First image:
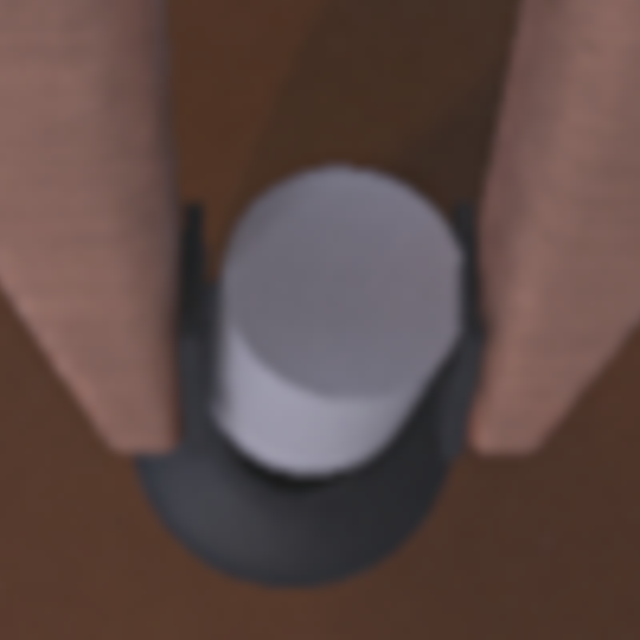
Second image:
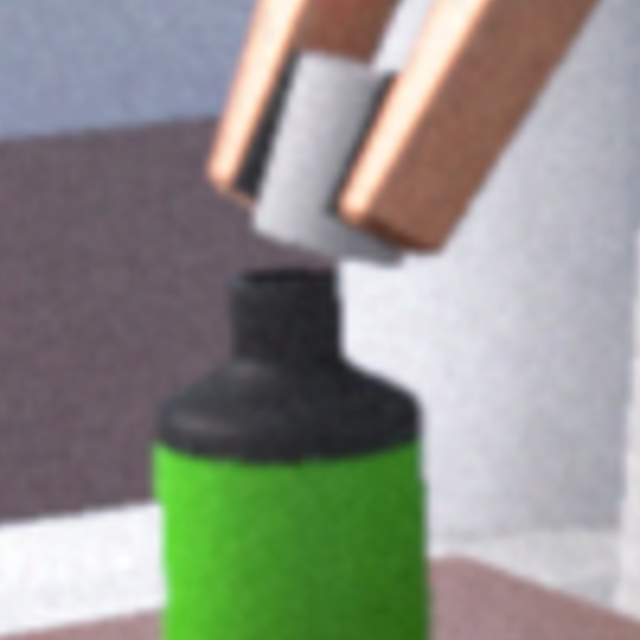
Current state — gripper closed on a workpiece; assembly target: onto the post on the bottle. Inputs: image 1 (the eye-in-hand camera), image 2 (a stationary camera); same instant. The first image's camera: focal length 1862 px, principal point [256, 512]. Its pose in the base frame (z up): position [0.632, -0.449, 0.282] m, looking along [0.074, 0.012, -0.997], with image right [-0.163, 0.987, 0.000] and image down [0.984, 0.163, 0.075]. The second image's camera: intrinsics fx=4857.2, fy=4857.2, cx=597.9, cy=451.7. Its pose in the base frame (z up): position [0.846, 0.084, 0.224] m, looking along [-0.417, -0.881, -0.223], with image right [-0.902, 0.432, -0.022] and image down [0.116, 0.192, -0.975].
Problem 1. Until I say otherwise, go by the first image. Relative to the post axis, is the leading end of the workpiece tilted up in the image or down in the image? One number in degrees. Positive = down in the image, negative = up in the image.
17
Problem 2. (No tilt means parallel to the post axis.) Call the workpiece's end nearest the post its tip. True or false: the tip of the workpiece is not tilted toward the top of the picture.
True
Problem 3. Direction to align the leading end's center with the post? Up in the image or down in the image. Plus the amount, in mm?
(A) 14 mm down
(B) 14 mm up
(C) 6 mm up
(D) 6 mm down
D
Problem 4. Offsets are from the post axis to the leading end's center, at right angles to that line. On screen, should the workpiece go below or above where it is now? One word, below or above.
below
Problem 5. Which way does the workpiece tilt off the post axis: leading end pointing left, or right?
left
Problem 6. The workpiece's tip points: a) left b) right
a
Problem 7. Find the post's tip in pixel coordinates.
[296, 432]
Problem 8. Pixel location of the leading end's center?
[308, 368]
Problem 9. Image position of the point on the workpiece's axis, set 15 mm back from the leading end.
[333, 311]
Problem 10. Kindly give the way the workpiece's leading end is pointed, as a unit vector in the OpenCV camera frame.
[-0.11, 0.23, 0.97]
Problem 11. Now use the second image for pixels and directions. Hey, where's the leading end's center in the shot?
[328, 247]
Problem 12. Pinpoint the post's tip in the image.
[285, 277]
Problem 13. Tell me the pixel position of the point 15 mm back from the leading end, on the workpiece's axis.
[363, 126]
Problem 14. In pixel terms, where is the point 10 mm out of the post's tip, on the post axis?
[281, 193]
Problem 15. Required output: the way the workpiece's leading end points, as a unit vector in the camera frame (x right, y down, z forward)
[-0.28, 0.95, 0.13]
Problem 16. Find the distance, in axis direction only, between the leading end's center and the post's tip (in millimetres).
3
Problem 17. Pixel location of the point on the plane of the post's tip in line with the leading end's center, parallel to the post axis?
[329, 272]
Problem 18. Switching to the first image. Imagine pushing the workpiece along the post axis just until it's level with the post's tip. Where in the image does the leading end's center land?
[307, 368]
